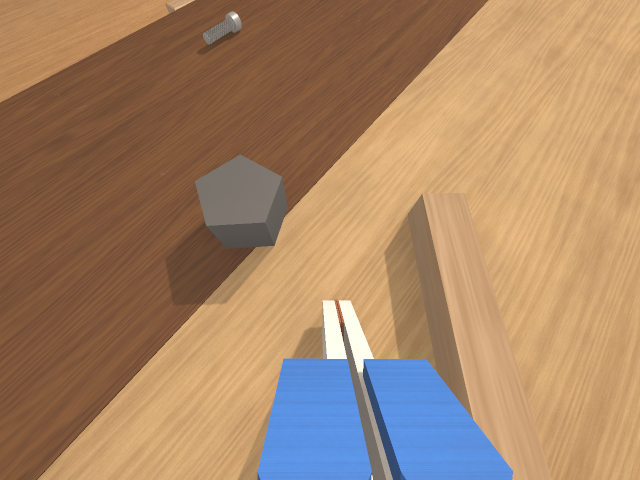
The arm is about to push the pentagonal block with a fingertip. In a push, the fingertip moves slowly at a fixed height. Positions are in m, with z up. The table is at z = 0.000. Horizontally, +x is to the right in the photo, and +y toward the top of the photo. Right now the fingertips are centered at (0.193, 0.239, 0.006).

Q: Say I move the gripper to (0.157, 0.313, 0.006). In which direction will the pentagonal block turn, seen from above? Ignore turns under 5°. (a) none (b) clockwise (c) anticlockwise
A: c
